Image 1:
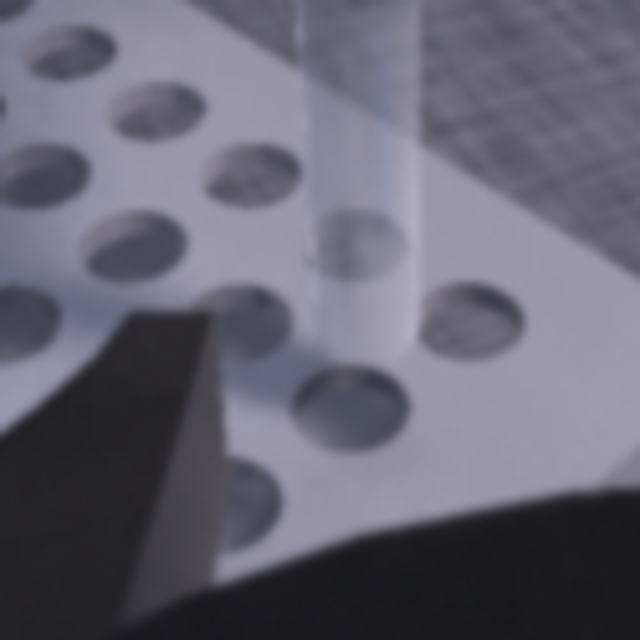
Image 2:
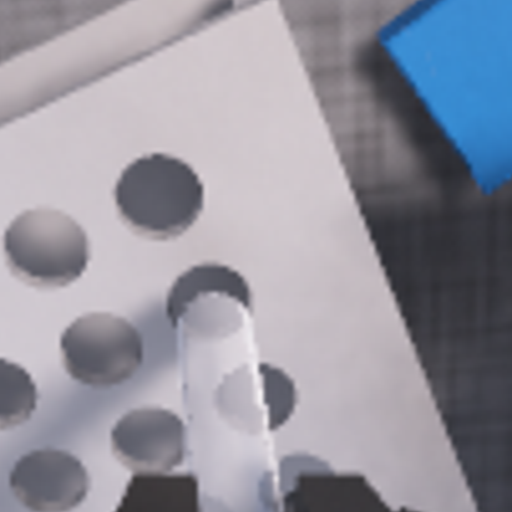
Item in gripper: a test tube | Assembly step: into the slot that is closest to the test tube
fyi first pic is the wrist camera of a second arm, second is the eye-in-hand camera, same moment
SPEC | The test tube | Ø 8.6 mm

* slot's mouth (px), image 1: (350, 407)
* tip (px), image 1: (366, 334)
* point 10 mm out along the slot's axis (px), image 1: (347, 327)
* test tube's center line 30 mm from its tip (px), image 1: (358, 41)
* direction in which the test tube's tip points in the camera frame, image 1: [-0.01, 0.72, 0.69]
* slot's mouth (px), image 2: (209, 303)
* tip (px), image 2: (213, 323)
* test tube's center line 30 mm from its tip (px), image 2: (230, 463)
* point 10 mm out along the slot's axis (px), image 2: (213, 341)
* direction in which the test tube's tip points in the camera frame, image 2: [0.00, -0.54, 0.84]
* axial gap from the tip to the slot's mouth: 8.6 mm
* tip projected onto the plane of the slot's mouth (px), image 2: (209, 291)
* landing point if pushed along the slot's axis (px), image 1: (368, 402)
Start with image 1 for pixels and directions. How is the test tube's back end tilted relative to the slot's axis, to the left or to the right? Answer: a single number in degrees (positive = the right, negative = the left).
0
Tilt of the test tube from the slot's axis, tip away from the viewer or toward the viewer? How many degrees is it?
0 deg
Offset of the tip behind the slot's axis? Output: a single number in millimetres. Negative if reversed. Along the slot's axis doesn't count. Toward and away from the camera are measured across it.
0.5
